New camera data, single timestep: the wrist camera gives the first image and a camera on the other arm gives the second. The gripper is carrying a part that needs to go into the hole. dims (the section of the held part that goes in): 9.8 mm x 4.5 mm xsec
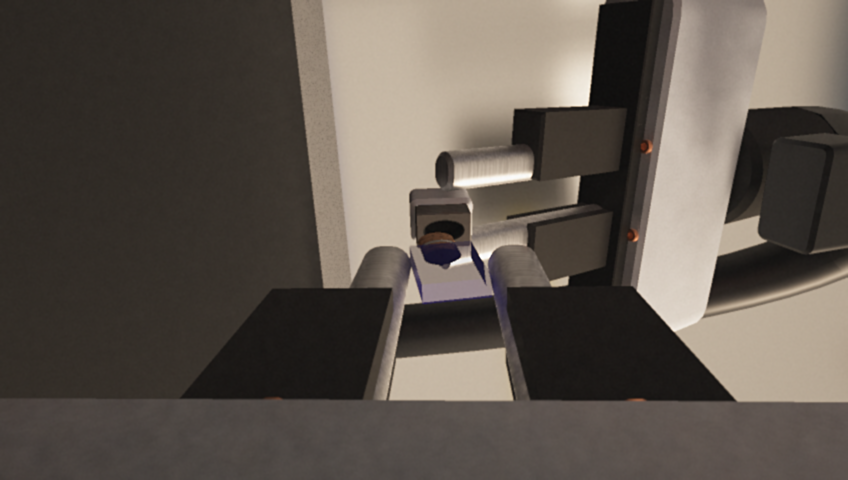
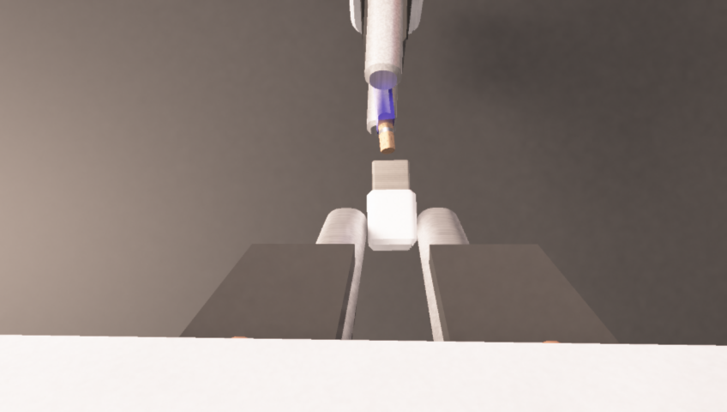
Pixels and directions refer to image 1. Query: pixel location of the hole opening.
[443, 230]
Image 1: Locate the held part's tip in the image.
[435, 239]
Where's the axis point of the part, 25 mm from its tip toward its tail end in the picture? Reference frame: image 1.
[454, 284]
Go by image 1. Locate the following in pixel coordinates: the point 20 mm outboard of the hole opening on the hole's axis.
[450, 257]
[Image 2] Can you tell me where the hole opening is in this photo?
[389, 167]
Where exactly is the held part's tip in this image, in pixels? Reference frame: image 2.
[387, 150]
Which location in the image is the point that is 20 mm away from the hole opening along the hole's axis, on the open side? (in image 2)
[388, 105]
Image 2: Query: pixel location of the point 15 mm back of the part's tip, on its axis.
[383, 104]
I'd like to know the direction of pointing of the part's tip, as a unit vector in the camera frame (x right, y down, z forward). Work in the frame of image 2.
[0.09, 0.99, -0.09]
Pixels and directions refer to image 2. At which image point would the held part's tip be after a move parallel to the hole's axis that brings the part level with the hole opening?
[388, 170]
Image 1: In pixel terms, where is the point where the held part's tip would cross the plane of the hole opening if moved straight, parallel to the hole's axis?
[433, 232]
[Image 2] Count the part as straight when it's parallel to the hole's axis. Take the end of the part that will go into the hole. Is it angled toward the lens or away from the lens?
Away from the lens
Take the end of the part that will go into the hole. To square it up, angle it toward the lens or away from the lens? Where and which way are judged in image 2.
Toward the lens
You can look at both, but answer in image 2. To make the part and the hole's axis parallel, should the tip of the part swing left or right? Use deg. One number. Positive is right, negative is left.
-4
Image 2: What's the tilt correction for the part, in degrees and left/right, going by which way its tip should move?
4° left
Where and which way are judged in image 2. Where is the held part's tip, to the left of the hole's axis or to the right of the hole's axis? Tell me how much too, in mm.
Left, 0.4 mm
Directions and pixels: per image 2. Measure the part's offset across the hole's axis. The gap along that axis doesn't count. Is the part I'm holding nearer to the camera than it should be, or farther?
It's farther than it should be.
